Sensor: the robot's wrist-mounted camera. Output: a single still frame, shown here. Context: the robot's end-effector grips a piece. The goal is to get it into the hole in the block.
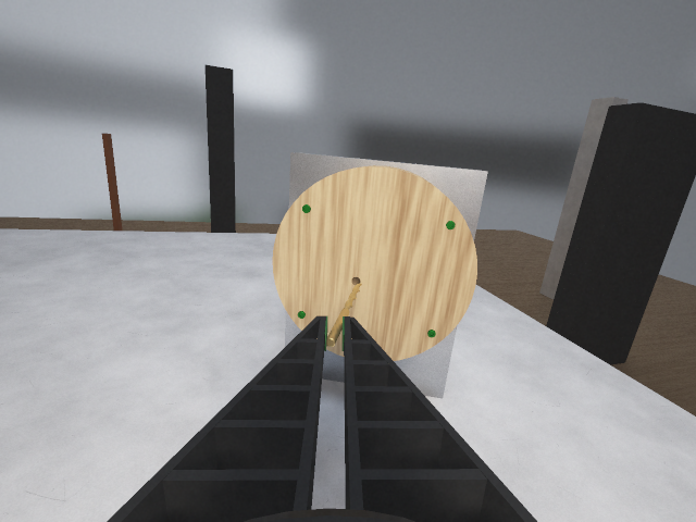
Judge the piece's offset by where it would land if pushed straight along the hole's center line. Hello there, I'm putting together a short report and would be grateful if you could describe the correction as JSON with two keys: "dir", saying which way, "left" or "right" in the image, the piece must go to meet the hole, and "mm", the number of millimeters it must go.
{"dir": "left", "mm": 2}
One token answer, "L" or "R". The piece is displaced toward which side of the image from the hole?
R
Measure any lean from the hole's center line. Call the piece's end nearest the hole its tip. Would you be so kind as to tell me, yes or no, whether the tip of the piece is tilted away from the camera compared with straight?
No
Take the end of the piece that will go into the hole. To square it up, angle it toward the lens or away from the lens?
Away from the lens
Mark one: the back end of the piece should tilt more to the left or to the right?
right
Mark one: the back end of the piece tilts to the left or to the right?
left
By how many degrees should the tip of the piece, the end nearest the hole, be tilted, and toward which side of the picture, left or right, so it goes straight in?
3° to the left
